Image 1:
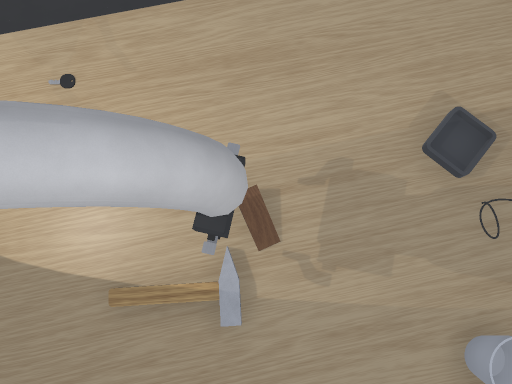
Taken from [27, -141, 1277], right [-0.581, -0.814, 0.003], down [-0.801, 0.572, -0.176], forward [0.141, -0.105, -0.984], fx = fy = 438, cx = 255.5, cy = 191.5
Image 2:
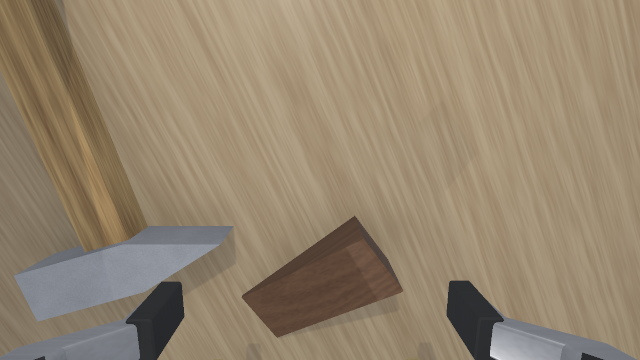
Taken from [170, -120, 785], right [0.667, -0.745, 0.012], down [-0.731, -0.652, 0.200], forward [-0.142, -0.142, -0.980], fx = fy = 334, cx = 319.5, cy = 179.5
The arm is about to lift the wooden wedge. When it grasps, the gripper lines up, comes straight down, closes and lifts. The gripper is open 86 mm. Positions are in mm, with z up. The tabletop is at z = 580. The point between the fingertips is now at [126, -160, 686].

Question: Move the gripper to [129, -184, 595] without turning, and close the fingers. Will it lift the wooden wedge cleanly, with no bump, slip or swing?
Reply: No

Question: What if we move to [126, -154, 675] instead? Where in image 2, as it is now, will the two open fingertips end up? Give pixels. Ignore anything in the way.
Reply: [181, 272] and [423, 271]

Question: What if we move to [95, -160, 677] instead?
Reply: [141, 343] and [377, 342]

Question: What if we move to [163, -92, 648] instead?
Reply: [142, 77] and [361, 77]
